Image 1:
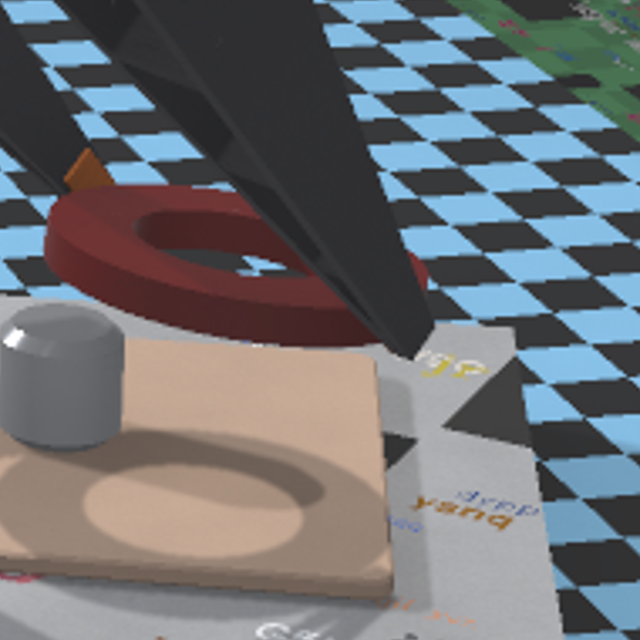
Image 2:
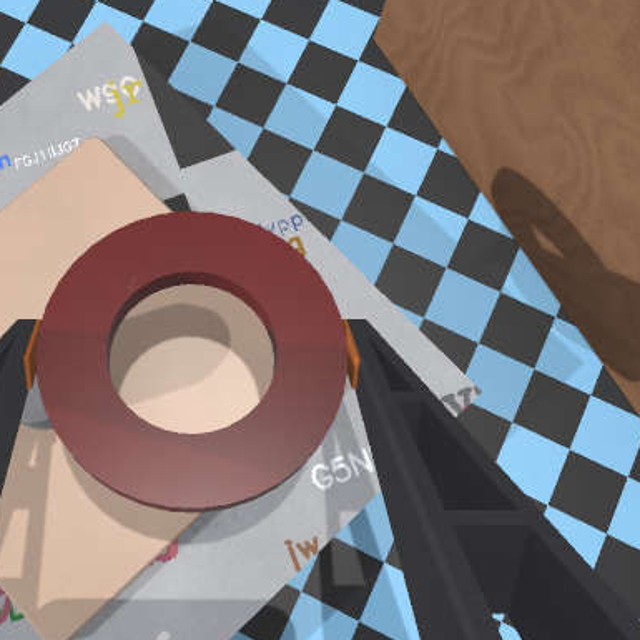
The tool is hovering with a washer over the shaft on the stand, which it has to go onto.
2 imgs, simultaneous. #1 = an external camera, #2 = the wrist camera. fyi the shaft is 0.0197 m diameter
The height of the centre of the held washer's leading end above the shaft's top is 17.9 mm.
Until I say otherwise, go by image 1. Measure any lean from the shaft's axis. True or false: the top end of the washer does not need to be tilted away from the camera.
True

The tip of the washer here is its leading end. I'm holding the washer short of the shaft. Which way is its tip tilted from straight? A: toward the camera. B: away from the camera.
A

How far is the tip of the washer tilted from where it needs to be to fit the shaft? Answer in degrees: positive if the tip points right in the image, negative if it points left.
-6°

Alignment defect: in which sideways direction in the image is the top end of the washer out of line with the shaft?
Right

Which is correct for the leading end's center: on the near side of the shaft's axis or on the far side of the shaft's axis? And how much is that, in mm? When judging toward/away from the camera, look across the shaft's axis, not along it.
23.8 mm to the near side
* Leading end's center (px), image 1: [230, 282]
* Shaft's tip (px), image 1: [62, 322]
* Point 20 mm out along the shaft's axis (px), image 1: [66, 204]
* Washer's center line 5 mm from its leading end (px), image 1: [235, 251]
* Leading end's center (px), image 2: [191, 360]
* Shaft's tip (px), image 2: [29, 374]
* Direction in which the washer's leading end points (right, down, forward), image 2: [0.00, 0.36, 0.93]
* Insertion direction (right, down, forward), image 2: [0.03, 0.24, 0.97]
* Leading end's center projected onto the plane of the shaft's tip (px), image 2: [194, 375]
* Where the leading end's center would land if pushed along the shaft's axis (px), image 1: [225, 392]
